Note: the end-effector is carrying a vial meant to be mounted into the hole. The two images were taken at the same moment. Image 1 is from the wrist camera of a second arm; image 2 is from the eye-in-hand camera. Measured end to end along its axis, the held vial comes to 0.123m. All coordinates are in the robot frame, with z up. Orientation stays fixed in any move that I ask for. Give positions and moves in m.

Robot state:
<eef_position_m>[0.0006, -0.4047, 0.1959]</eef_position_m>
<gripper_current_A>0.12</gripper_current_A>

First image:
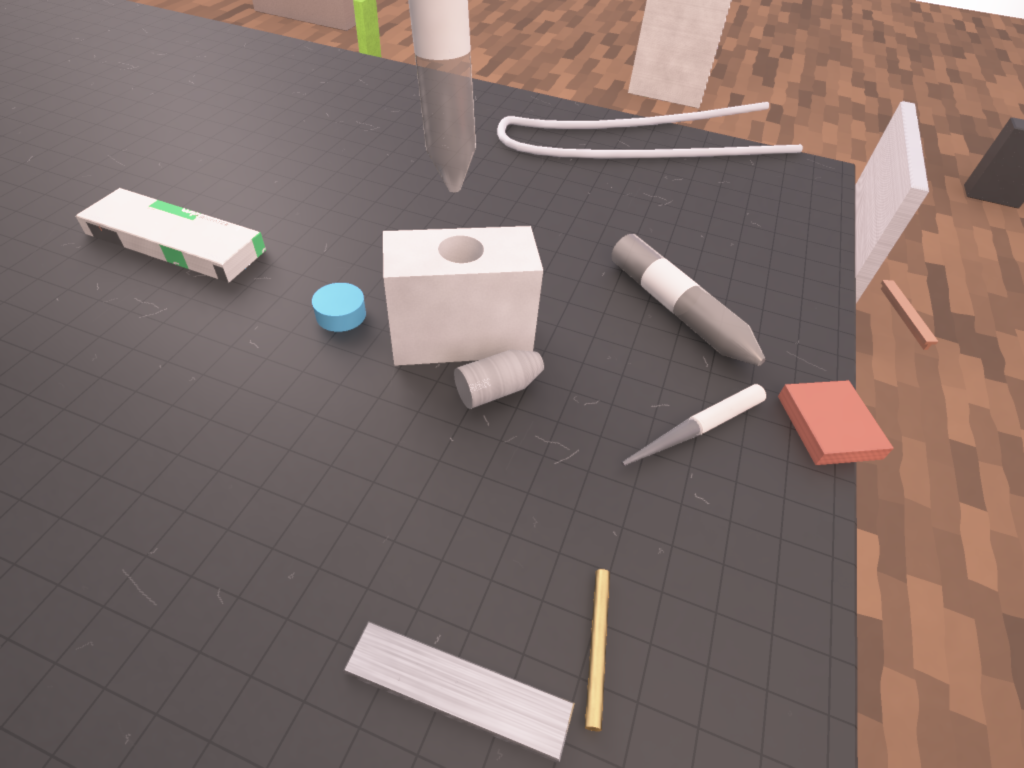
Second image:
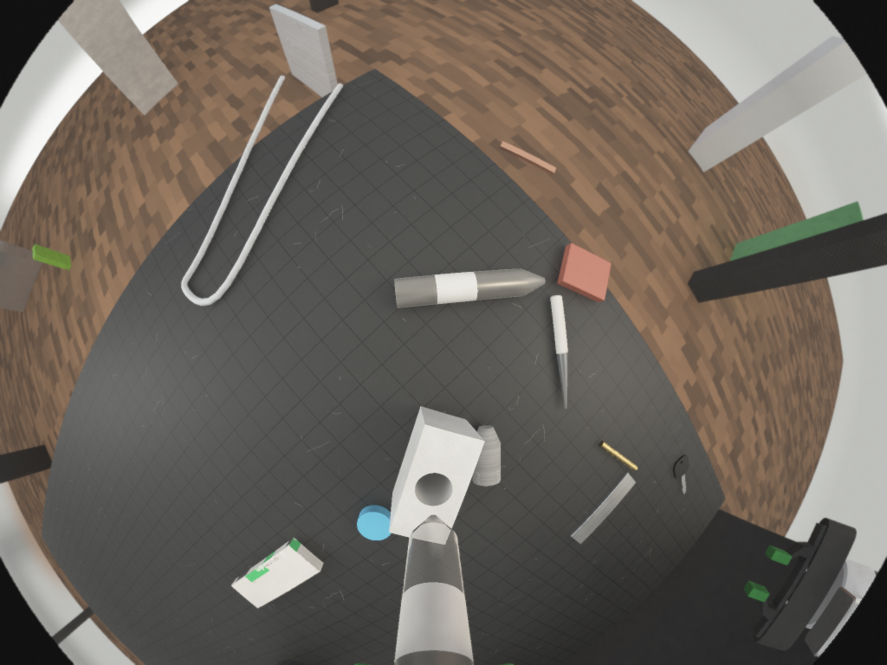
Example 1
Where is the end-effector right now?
[0.0006, -0.4047, 0.1959]
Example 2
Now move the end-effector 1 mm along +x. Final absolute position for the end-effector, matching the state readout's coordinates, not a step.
[0.0016, -0.4047, 0.1959]
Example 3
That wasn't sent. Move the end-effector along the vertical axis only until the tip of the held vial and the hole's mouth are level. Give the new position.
[0.0006, -0.4047, 0.1624]
